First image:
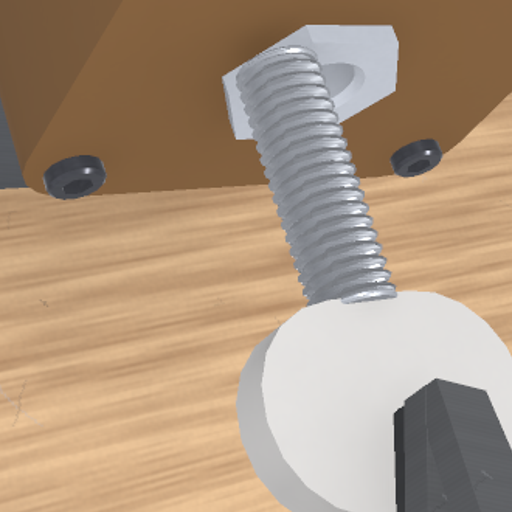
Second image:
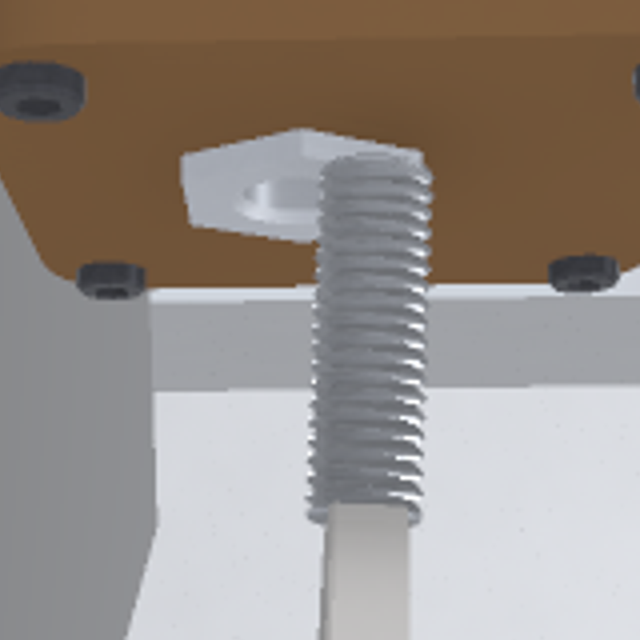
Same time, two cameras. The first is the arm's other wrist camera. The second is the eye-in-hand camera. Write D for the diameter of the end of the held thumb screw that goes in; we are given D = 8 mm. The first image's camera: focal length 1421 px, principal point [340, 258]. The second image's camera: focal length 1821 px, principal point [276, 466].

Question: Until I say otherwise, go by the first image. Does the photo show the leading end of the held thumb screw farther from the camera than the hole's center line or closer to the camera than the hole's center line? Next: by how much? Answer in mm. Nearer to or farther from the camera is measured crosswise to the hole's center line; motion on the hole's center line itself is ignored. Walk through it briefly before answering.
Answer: The first image: tip at [275, 66], hole at [315, 92]
The second image: tip at [376, 172], hole at [302, 202]
Let g be the gap along the axis, d the offset away from the first image's camera, and s the offset to the right in the first image
s ≈ -2.6 mm
In the first image it looks -3.4 mm out along the axis: 0.9 g + 0.44 d = -3.4
In the second image it looks 5.1 mm across the axis (right is positive): -0.79 d + 0.61 s = 5.1
Solving: g = 0.4 mm, d = -8.5 mm
Final answer: 8.5 mm closer
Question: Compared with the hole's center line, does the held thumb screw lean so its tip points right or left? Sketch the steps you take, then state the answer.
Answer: Tip at [275, 66]
30 mm back along its center line: [376, 375]
If it were straight, that would be at [385, 368]
The difference has a component of 10.9 px left
At about 11.9 px/mm, that's 10.9 / 11.9 = 0.9 mm
Its rear end leans asin(0.9 / 30) = 2° that way, so its tip points right
Final answer: Right
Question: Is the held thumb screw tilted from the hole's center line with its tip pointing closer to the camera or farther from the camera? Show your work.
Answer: If it were straight, the held thumb screw would be seen about 62° from end-on
It's seen about 65° from end-on
Its rear end leans 65 - 62 = 3° farther from the camera, so its tip points closer to the camera
Final answer: Closer
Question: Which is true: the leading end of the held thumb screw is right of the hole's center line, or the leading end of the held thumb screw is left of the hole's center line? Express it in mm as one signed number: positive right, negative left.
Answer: -2.6
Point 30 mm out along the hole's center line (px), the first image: [421, 377]
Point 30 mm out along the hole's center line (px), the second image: [307, 616]
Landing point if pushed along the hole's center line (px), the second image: [376, 167]
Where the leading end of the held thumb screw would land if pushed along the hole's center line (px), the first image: [274, 63]
